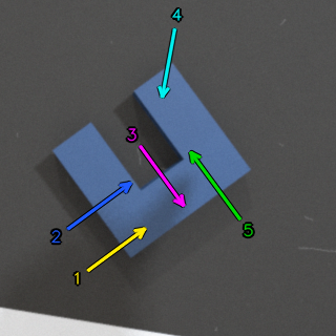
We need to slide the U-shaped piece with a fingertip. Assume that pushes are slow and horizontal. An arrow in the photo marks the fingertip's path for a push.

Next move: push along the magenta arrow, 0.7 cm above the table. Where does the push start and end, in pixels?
From (140, 146) to (183, 204)

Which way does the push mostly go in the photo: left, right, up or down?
down

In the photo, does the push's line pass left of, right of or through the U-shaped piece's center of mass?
Through it

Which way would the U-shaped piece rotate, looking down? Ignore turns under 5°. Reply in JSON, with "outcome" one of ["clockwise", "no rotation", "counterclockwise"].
{"outcome": "no rotation"}
